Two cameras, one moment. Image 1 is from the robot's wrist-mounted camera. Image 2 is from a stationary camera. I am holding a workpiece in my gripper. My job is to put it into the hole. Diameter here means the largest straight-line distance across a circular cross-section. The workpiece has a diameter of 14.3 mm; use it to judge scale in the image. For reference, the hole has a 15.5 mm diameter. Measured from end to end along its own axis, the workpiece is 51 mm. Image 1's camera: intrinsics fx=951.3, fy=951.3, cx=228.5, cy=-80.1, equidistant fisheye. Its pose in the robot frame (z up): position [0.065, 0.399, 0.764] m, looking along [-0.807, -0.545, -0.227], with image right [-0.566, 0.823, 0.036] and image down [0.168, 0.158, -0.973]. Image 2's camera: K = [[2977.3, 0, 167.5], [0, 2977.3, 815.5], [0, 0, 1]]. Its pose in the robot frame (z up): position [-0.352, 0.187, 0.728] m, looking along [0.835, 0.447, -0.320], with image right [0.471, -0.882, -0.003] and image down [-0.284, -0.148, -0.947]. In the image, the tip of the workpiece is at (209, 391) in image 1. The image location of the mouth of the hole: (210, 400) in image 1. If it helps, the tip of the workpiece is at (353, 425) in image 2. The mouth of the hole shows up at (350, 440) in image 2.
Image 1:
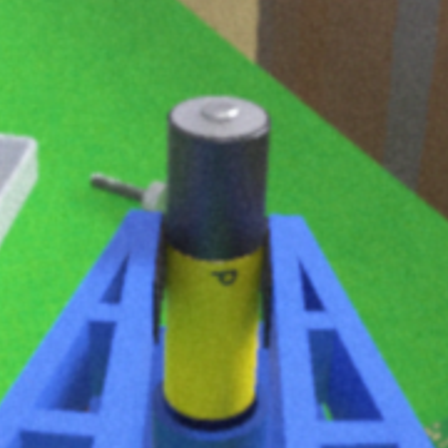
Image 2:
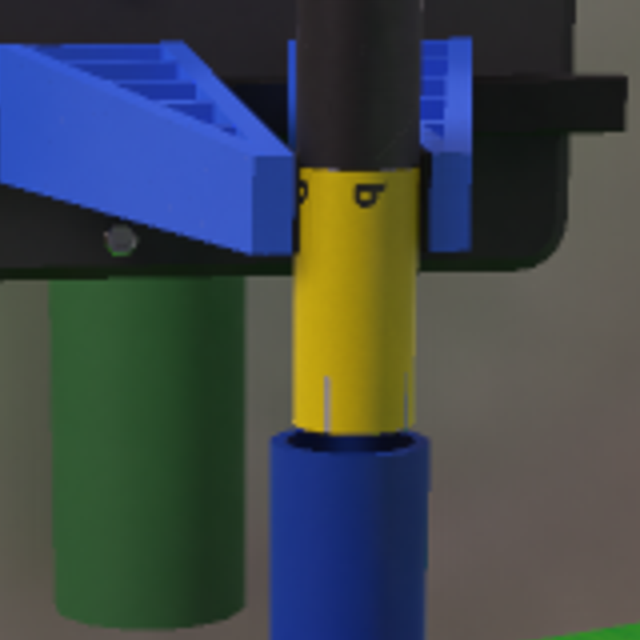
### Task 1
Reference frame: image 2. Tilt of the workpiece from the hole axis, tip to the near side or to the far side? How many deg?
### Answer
0 degrees
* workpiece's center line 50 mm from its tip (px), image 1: (219, 115)
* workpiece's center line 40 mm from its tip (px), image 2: (358, 79)
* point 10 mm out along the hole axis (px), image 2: (351, 356)
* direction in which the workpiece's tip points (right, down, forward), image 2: [0.00, 0.95, 0.32]
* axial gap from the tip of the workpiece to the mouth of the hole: 2 mm
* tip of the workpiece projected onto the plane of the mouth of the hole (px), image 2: (352, 441)
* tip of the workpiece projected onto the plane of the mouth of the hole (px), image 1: (208, 399)
